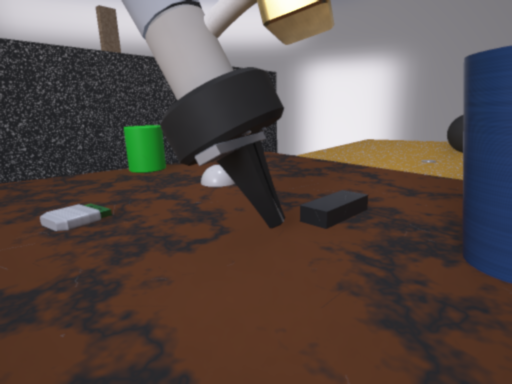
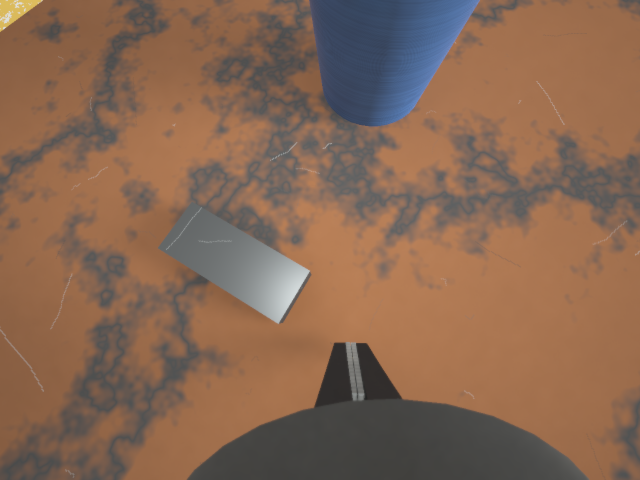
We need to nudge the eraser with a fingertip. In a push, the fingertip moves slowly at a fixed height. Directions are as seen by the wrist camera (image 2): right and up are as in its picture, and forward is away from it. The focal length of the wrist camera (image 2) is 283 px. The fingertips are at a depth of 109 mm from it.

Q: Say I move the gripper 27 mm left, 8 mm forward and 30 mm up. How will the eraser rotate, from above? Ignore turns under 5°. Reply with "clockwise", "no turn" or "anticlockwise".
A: anticlockwise

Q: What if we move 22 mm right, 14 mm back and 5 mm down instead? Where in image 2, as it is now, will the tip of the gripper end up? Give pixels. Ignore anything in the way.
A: (419, 384)
